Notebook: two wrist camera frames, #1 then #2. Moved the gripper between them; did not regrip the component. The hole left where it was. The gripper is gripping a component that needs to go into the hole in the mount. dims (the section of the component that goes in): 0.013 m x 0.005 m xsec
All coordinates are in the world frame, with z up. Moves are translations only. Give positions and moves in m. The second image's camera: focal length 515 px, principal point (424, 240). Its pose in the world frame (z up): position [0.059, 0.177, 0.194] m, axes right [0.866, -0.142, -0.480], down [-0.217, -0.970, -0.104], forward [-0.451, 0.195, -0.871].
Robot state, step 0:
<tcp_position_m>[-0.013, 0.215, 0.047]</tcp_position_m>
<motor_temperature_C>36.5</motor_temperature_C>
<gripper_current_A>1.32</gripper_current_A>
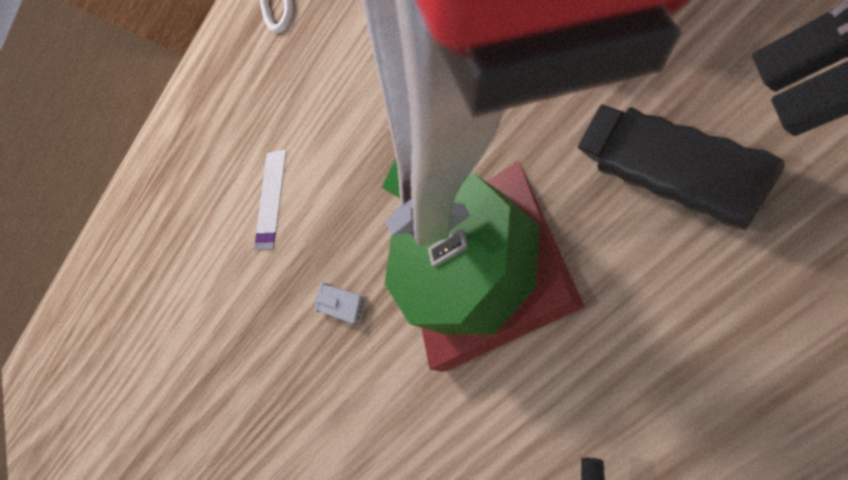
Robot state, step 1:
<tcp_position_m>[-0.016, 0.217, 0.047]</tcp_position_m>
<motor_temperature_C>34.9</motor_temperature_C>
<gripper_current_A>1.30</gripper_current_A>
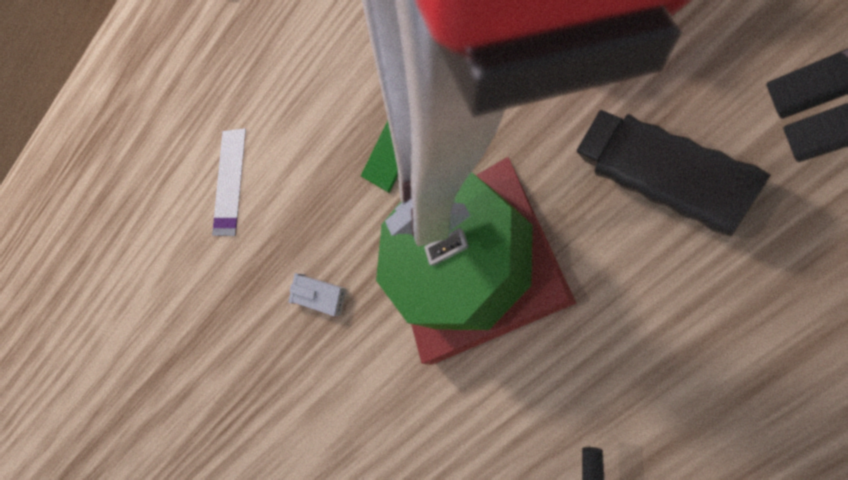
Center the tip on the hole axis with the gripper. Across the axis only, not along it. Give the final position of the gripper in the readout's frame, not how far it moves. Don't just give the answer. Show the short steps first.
Now at [-0.016, 0.217, 0.047]
Move by [-0.007, -0.007, 0.001]
x: -0.016 - 0.007 = -0.023
y: 0.217 - 0.007 = 0.210
z: 0.047 + 0.001 = 0.048
Answer: [-0.023, 0.210, 0.048]

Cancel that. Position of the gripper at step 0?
[-0.013, 0.215, 0.047]

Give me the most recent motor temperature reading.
34.9 C
